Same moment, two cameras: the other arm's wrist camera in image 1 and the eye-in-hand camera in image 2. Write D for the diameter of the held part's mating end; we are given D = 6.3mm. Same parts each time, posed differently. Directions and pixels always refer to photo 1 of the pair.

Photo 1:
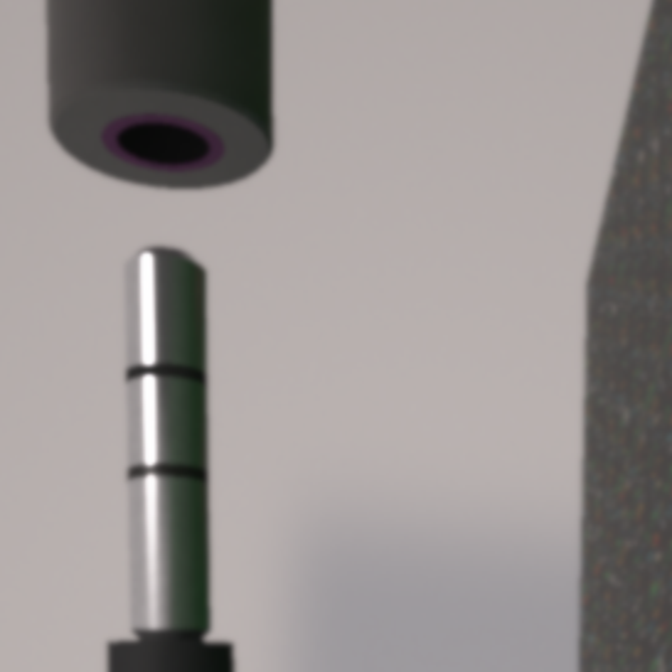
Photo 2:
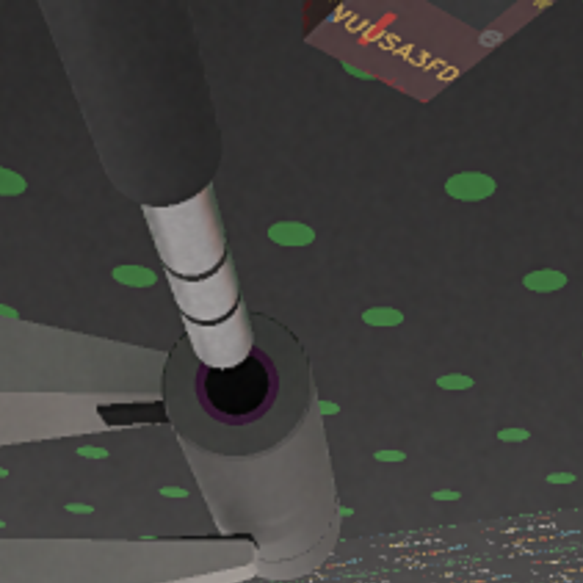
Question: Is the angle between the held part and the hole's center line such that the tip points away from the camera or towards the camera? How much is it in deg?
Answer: 0°

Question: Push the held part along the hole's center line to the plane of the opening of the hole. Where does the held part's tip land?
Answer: (163, 143)

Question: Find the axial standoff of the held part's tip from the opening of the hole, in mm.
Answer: 8.6 mm

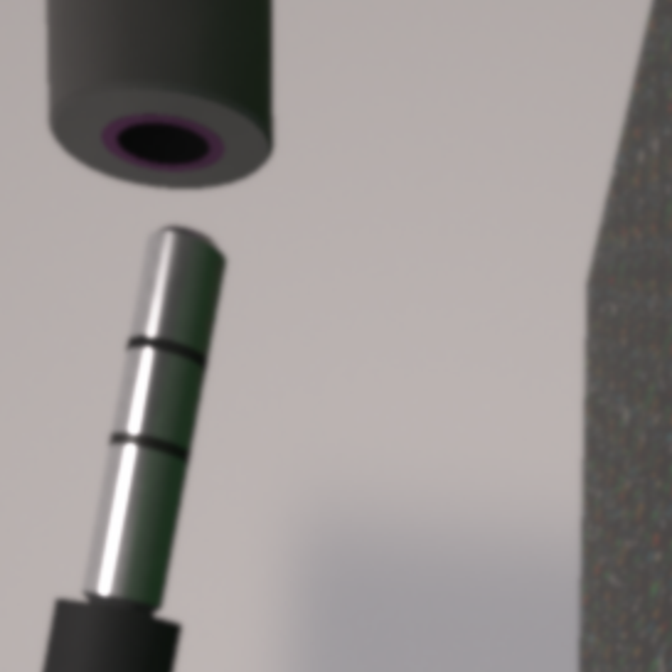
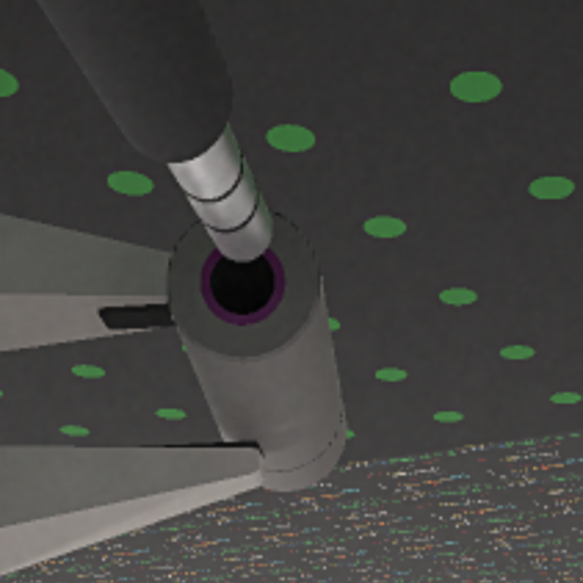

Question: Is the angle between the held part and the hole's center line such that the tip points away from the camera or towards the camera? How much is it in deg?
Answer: 0°

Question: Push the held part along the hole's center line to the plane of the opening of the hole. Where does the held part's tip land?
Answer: (188, 151)

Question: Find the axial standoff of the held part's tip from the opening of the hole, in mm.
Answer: 6.8 mm

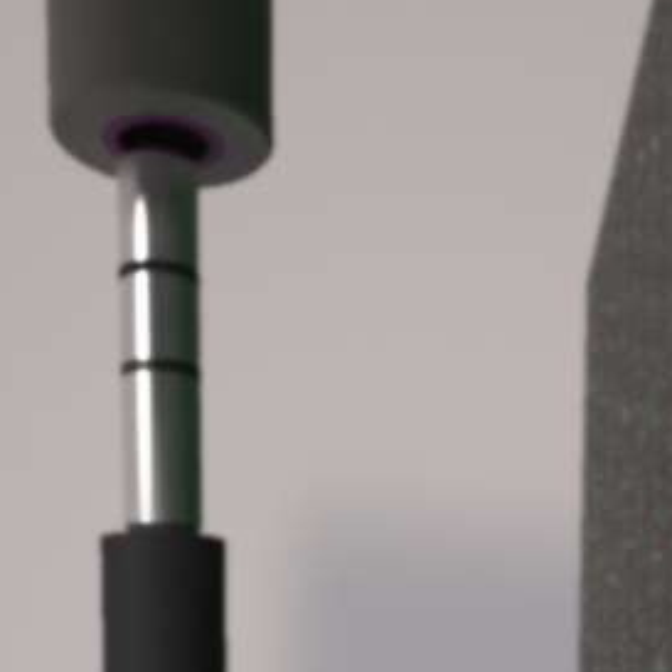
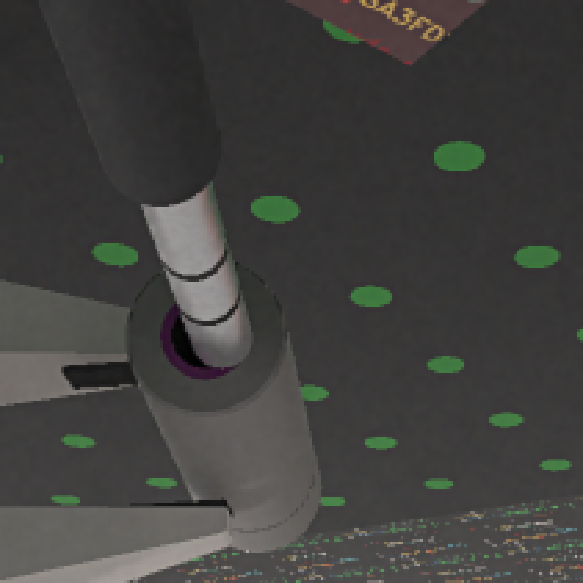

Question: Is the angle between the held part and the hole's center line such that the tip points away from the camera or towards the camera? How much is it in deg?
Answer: 0°

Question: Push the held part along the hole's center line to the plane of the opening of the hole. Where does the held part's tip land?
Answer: (157, 155)

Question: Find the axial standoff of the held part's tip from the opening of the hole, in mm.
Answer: 0.1 mm

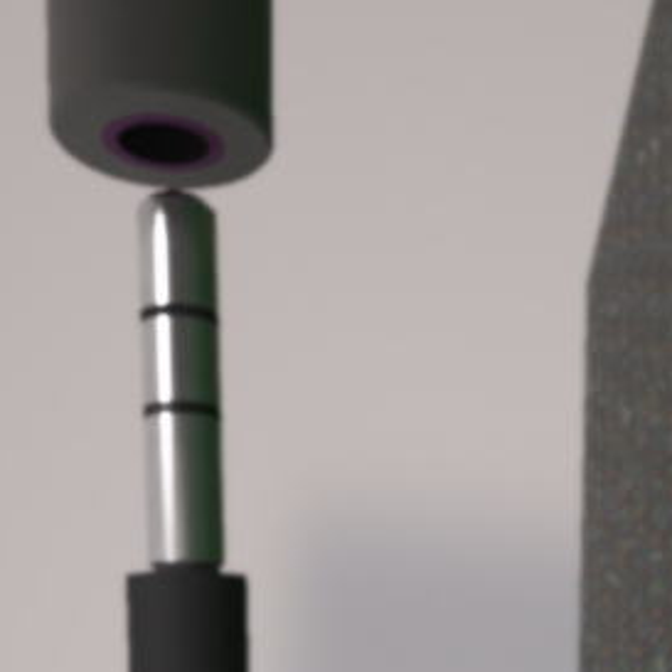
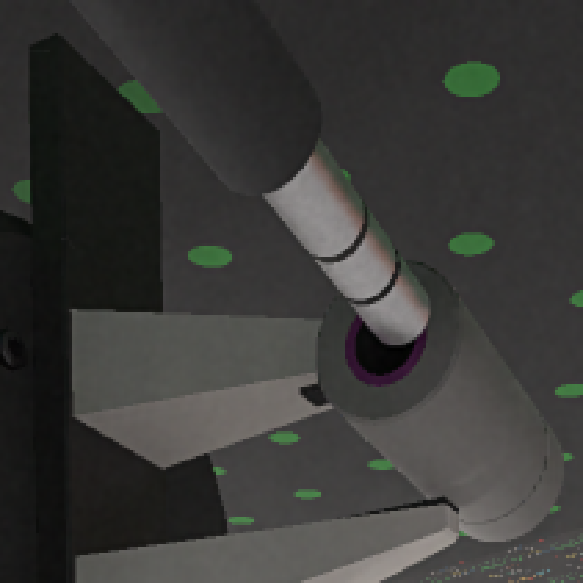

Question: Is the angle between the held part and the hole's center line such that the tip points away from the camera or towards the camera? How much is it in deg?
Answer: towards, 1°

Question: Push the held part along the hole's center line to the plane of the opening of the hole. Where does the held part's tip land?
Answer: (176, 163)

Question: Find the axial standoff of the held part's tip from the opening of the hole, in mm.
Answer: 2.9 mm
